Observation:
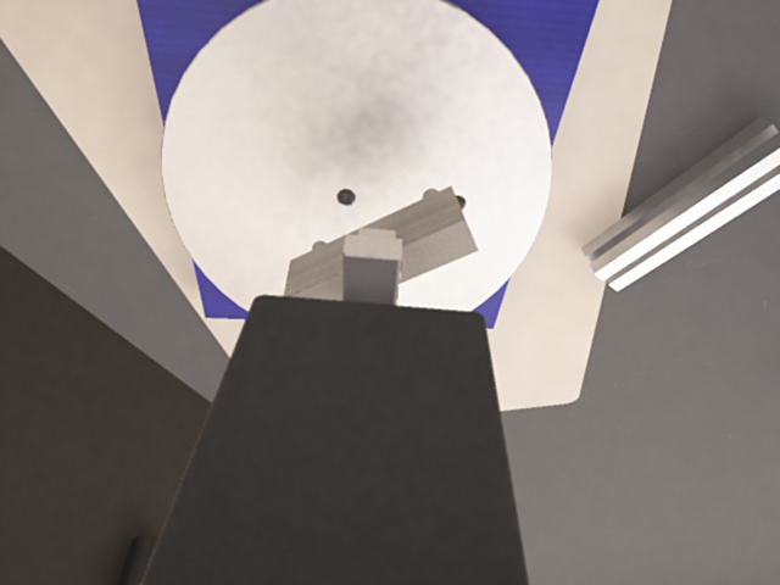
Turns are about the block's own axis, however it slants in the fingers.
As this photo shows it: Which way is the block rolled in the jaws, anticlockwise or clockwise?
anticlockwise
